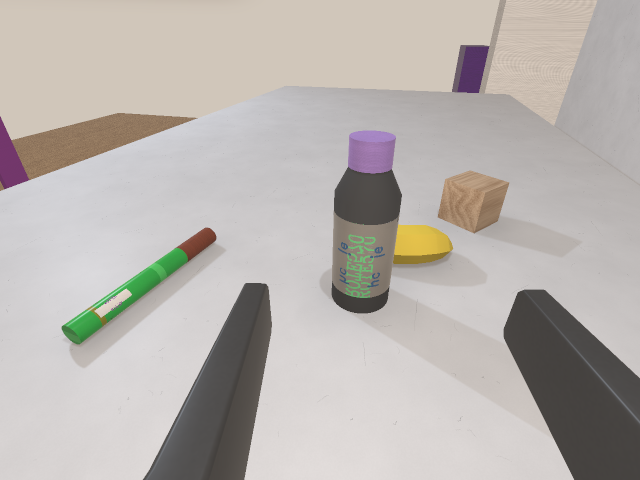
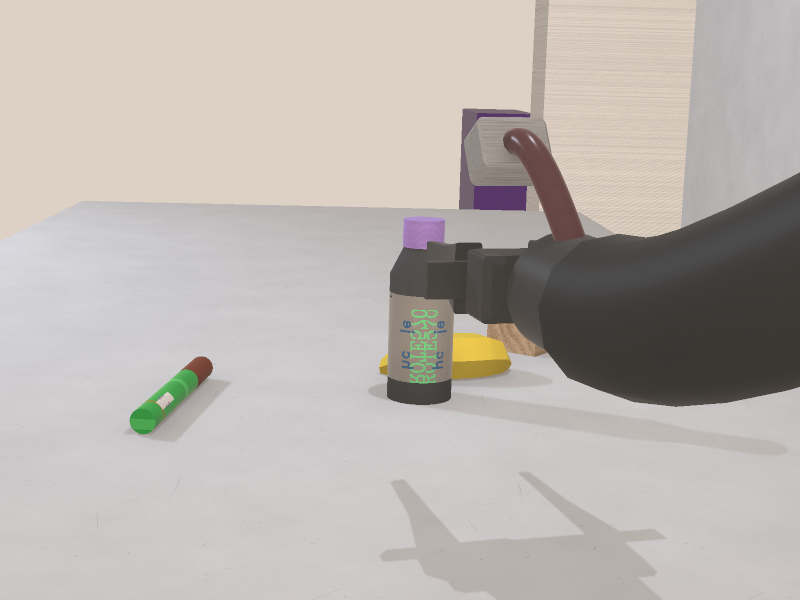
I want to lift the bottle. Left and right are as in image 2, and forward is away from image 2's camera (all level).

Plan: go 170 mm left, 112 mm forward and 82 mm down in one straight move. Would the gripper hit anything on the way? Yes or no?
No
